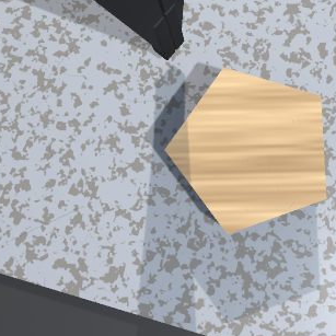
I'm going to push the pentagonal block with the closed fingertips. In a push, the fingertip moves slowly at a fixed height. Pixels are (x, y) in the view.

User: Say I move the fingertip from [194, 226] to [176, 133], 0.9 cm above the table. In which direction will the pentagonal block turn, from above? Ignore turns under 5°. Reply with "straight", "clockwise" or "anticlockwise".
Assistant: clockwise
